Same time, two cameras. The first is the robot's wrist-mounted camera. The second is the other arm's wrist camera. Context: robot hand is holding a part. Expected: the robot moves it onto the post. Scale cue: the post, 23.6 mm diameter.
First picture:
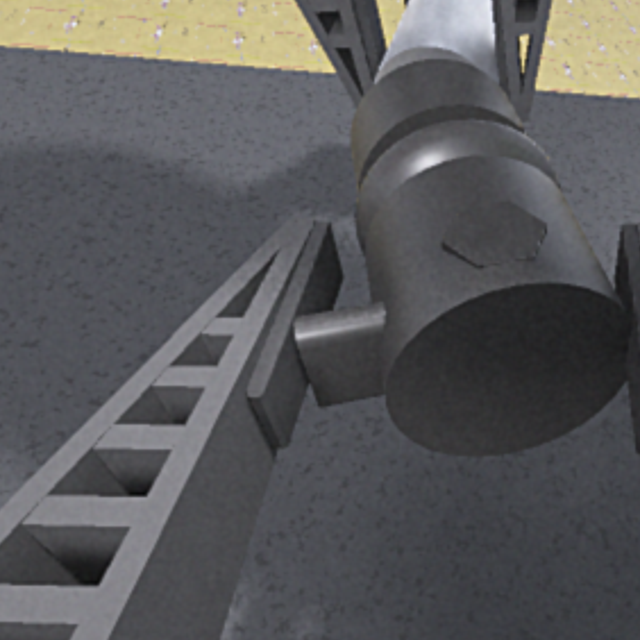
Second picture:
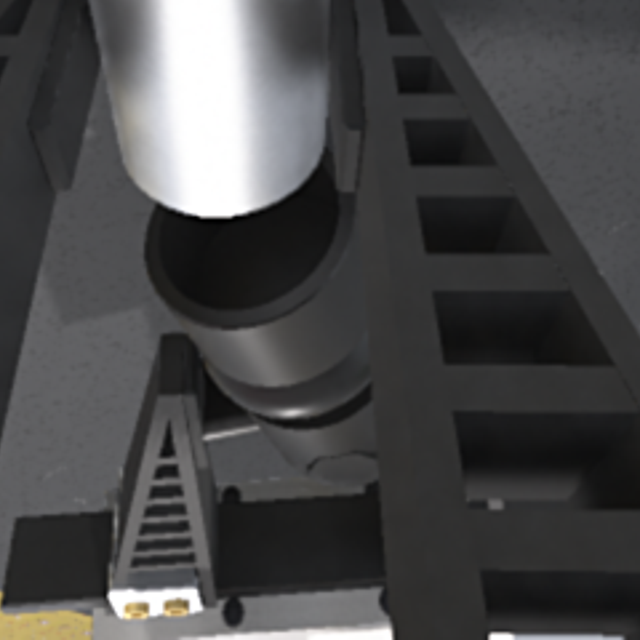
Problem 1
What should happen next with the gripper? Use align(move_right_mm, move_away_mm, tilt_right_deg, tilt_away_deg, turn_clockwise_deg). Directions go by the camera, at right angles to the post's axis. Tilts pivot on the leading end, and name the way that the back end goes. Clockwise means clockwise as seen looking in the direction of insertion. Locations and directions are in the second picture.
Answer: align(-2.2, 1.8, -16, -1, 0)
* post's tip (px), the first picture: (433, 109)
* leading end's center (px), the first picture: (435, 139)
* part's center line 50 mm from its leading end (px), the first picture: (507, 355)
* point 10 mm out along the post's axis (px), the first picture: (426, 135)
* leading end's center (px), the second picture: (247, 218)
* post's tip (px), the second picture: (222, 129)
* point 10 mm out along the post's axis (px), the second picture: (227, 184)
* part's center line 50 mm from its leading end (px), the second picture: (339, 381)
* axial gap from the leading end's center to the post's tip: 14.8 mm
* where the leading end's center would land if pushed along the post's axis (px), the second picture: (242, 139)
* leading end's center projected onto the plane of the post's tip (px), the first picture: (444, 100)
